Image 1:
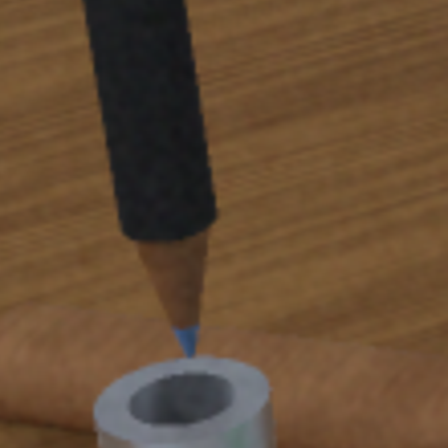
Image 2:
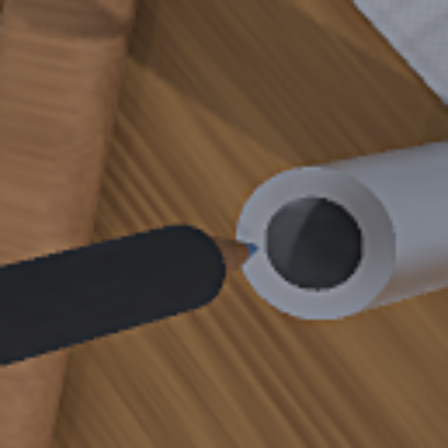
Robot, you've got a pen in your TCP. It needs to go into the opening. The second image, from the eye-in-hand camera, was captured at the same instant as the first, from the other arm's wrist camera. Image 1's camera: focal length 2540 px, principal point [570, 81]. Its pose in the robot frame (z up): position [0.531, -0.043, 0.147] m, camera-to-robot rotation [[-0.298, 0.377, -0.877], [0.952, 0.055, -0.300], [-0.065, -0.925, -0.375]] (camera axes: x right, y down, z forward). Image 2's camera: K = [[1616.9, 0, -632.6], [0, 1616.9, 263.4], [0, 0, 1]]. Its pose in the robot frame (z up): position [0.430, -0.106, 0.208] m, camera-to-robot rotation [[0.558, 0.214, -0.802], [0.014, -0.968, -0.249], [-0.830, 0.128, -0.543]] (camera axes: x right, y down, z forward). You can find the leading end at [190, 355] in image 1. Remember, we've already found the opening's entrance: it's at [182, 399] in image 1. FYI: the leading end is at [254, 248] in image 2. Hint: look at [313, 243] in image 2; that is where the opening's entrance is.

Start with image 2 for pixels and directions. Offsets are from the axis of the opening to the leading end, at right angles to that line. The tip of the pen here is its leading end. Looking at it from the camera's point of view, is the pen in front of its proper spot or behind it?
behind
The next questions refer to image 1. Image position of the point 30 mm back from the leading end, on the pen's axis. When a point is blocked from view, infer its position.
[142, 54]
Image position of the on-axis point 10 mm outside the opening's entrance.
[168, 300]
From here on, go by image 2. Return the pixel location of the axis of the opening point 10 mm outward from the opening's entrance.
[261, 256]
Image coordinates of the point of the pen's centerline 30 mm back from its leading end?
[87, 292]
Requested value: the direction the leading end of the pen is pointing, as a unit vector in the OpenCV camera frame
[0.83, -0.15, 0.54]
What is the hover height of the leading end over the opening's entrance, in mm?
1.7 mm
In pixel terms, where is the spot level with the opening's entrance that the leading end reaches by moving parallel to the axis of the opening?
[262, 246]
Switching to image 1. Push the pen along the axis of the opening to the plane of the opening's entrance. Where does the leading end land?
[192, 371]
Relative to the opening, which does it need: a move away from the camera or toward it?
toward
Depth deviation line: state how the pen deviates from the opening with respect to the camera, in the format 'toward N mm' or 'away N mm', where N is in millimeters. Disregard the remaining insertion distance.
away 5.0 mm
